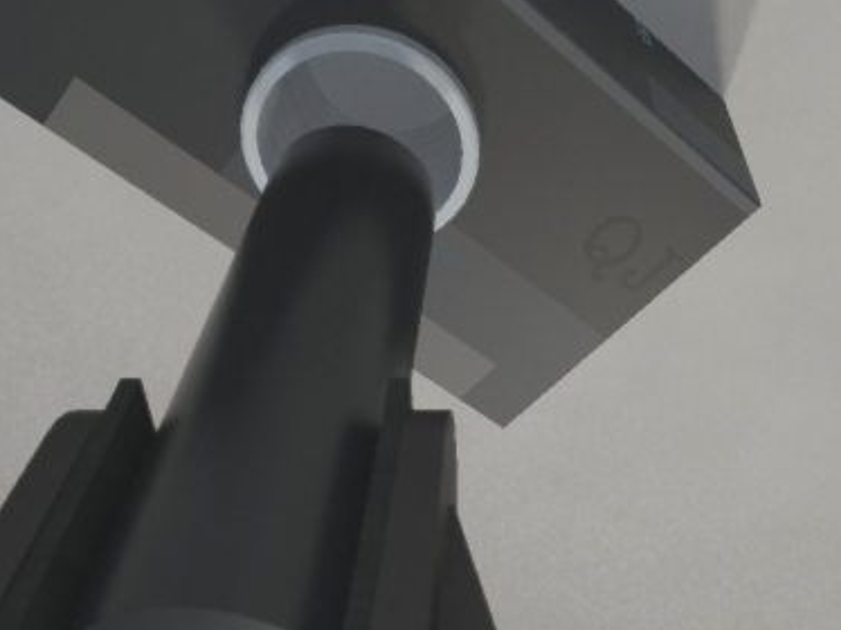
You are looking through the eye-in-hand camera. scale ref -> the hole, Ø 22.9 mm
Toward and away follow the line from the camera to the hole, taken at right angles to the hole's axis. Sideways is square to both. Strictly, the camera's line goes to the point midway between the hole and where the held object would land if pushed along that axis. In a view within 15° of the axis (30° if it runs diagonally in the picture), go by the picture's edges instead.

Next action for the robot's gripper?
Move the gripped part 2.2 mm closer to the camera. Then slide it straight in.
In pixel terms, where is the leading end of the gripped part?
(353, 202)
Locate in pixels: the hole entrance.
(360, 149)
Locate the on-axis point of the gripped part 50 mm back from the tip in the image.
(248, 566)
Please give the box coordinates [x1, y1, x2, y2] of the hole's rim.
[256, 51, 462, 237]
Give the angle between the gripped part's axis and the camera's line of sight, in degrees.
31 degrees
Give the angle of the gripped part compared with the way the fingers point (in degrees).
0 degrees
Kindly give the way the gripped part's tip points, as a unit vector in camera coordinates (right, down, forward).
[0.00, -0.59, 0.81]
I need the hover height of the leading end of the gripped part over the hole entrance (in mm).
7.6 mm
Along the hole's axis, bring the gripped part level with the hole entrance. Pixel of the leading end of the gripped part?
(363, 169)
